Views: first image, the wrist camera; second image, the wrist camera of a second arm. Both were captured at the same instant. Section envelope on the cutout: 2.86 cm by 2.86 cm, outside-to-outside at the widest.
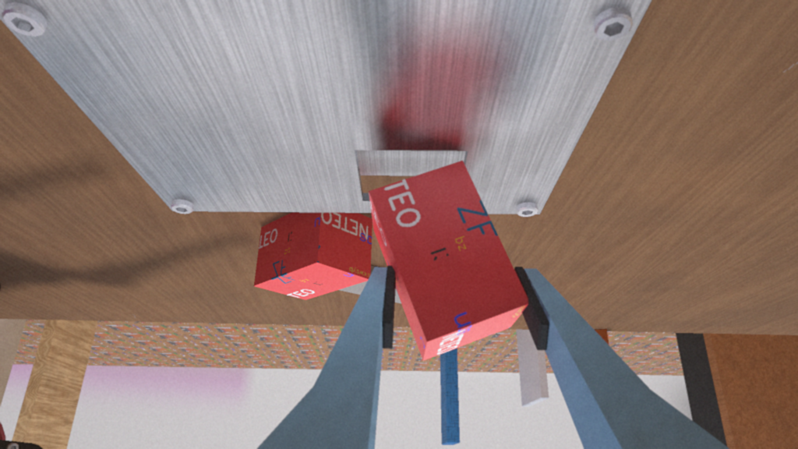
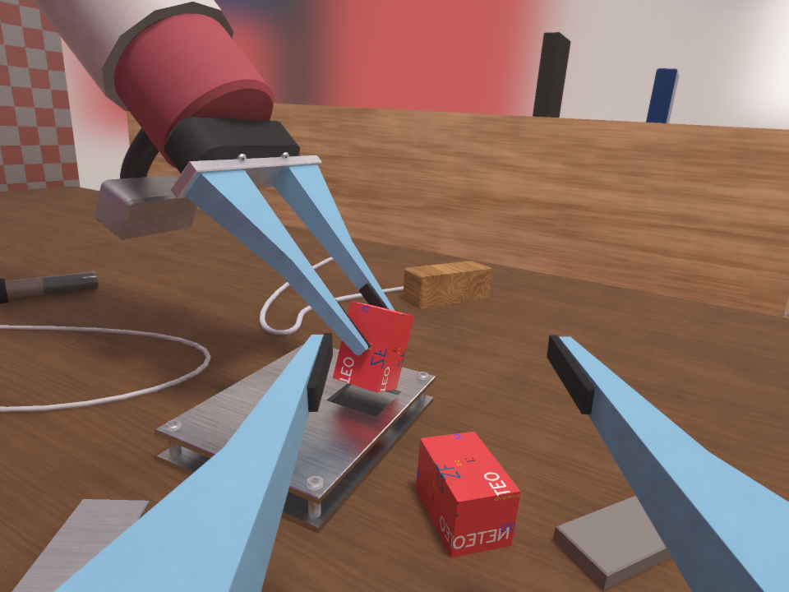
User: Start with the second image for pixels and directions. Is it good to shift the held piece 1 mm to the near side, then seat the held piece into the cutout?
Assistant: Not yet. Tilt the held piece's tail end 11 degrees left and 18 degrees to the near side, pivoting on its leading end. Then make that move, and guide it straight in.

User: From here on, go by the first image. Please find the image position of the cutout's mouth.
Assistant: [410, 178]

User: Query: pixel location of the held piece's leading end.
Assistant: [415, 197]

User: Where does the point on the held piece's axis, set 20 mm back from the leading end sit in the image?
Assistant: [442, 263]

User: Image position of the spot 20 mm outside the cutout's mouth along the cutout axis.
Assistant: [410, 245]

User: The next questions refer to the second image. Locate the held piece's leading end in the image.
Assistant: [365, 383]

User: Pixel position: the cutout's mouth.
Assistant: [364, 395]

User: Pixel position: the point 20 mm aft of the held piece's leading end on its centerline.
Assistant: [374, 345]

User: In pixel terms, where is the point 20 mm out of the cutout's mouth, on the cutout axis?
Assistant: [366, 360]

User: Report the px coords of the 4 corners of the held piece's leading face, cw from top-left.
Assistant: [332, 378], [355, 375], [396, 389], [376, 392]

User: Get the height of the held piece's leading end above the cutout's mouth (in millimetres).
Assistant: 6

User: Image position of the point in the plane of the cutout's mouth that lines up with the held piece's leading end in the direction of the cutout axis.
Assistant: [364, 394]

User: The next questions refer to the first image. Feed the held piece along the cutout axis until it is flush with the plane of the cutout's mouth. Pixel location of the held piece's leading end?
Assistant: [415, 177]

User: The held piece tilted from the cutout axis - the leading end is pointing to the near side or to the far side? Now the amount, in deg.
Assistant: 2 degrees to the near side

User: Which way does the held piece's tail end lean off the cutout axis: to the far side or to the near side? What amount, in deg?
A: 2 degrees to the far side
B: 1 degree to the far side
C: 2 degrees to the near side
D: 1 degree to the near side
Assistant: A
